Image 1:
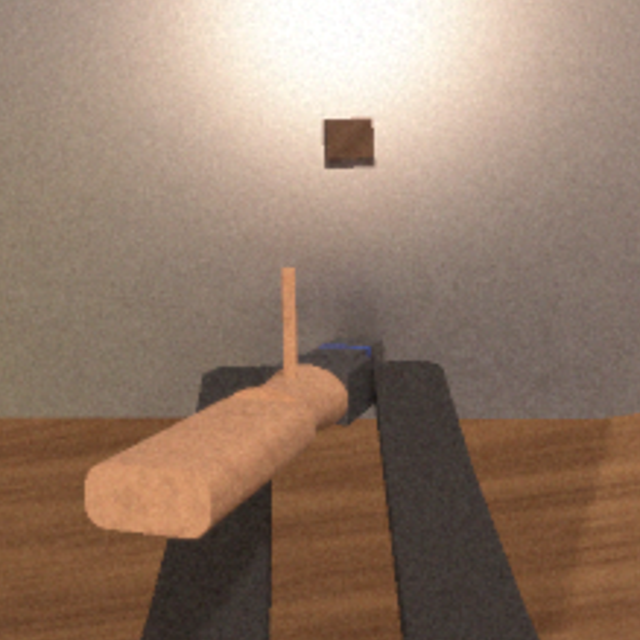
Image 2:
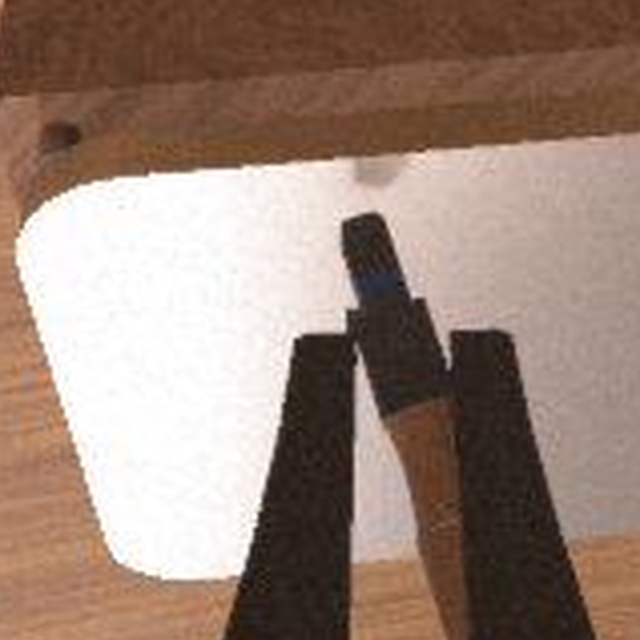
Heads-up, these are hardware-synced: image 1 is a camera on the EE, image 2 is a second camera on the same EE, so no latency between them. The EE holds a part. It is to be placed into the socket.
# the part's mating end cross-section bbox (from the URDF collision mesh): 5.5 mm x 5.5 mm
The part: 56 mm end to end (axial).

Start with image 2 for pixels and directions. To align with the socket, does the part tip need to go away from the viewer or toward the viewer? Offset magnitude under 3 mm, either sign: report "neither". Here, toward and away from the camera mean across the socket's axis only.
Away
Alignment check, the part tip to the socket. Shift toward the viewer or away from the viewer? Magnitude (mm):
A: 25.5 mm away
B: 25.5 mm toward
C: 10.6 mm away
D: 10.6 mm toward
A
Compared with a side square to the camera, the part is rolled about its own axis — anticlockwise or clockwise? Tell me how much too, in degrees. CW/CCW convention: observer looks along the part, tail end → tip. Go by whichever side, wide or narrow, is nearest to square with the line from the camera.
Unclear from this view: somewhere between 19.0° clockwise and 22.0° anticlockwise. A closer look or another angle would help.
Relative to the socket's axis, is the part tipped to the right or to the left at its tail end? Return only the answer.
Right
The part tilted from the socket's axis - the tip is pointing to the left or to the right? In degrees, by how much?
Left, 12.7°
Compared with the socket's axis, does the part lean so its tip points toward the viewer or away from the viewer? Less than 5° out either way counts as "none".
Toward
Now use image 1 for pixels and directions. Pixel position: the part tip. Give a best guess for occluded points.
(364, 359)
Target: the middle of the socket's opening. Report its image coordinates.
(348, 143)
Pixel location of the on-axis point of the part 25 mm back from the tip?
(297, 402)
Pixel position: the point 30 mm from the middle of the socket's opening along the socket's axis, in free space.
(337, 198)
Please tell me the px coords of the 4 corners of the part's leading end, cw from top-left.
(347, 341), (380, 343), (381, 378), (348, 376)
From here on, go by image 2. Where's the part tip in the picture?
(358, 221)
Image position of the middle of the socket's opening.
(368, 319)
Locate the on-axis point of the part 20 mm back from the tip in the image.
(412, 389)
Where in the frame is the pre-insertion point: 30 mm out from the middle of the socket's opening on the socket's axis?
(388, 558)
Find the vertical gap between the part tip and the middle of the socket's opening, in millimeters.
2.8 mm
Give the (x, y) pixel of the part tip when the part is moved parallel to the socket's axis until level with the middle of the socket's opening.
(357, 202)
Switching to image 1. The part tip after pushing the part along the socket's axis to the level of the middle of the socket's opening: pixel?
(364, 351)
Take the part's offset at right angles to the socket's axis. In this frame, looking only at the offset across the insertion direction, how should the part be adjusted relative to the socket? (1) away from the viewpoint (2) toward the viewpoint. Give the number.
2
